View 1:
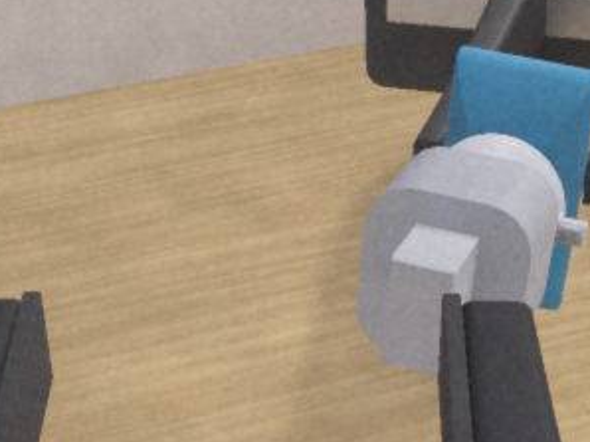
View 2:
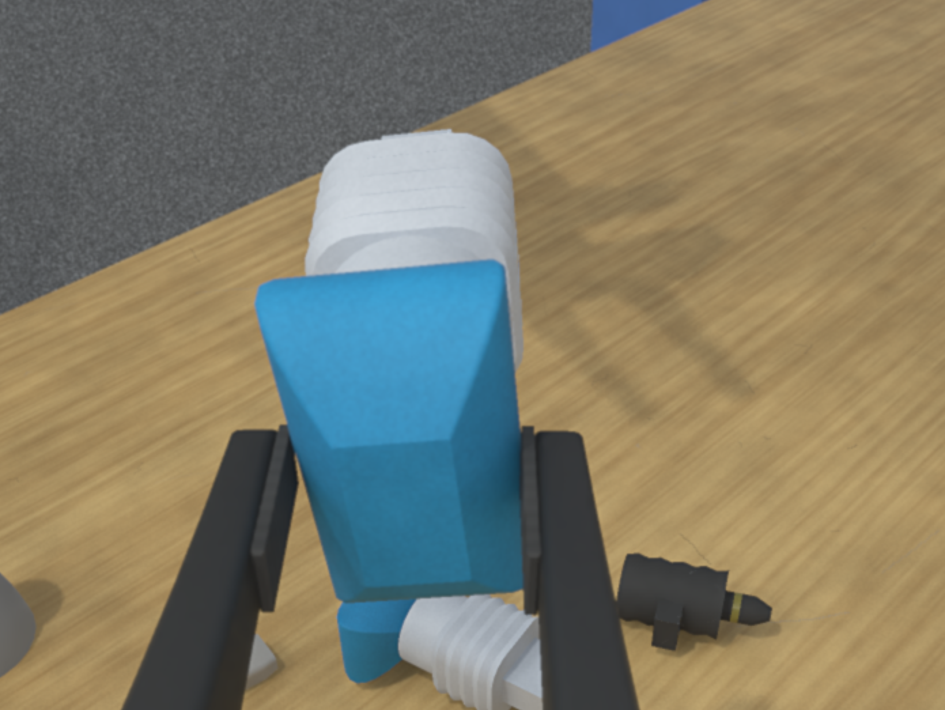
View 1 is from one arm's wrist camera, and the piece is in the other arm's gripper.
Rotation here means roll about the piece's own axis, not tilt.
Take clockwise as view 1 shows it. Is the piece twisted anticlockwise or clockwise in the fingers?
clockwise
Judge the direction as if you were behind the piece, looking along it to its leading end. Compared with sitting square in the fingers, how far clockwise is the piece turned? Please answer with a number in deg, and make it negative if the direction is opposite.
-6
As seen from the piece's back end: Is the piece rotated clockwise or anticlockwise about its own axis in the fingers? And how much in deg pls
6° anticlockwise
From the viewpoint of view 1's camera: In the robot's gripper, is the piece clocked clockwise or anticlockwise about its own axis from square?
clockwise
